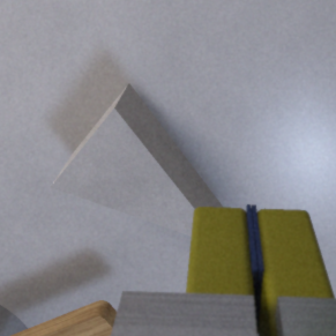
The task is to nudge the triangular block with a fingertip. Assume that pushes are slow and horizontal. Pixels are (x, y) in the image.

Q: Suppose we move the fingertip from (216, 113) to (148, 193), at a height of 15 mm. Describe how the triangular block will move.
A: It slides, and turns clockwise by about 35° (seen from above).
